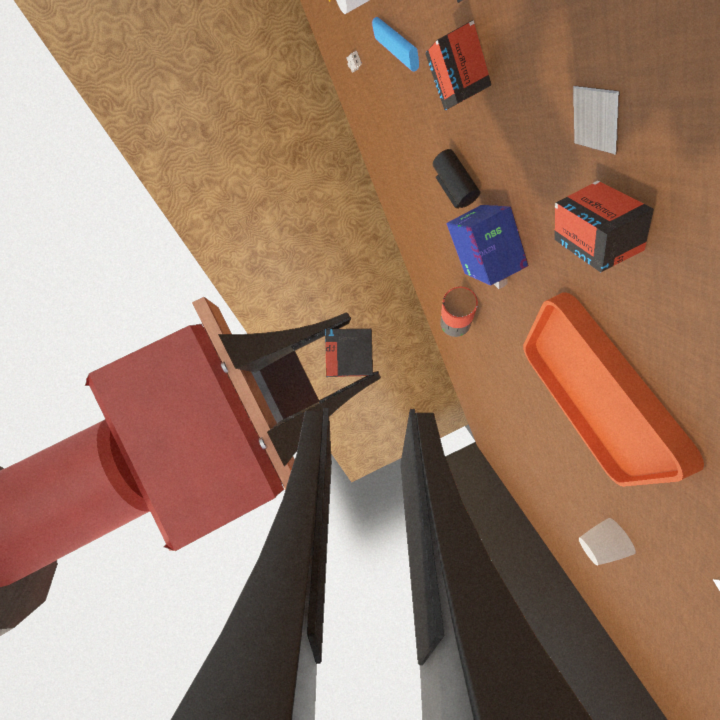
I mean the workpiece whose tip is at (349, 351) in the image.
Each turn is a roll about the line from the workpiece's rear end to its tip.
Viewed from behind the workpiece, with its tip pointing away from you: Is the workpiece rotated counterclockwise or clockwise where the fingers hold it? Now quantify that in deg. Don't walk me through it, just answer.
counterclockwise, 25°

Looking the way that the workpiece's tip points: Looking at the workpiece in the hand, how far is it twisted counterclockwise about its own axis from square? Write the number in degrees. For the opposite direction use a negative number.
25

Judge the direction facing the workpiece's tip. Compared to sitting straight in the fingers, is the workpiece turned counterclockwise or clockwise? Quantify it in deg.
clockwise, 25°

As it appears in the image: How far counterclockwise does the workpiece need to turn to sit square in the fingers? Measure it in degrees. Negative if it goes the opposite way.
25
